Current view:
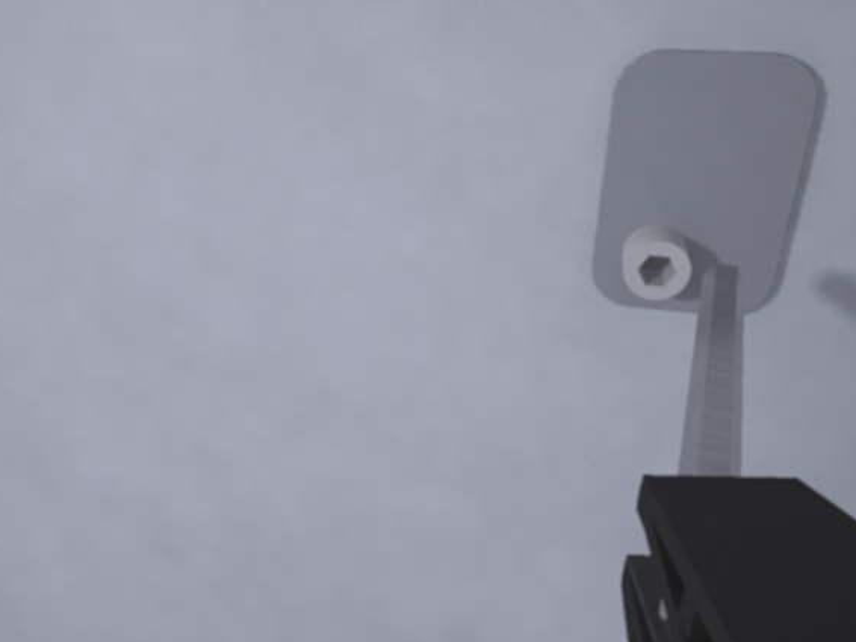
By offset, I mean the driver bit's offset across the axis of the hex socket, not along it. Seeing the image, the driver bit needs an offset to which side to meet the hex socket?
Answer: The left
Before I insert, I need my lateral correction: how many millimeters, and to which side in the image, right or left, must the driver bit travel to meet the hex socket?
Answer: 10.9 mm, left
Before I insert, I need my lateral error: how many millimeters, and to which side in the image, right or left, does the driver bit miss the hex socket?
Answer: 10.9 mm, right
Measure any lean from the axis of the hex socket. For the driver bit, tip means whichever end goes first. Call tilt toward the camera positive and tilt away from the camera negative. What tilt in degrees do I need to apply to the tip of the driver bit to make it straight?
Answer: +3.8°
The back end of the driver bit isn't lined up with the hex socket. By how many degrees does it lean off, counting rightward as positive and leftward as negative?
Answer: -7.5°
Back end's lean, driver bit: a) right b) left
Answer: b
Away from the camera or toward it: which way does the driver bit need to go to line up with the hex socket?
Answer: away
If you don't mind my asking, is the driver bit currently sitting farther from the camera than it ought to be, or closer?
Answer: closer
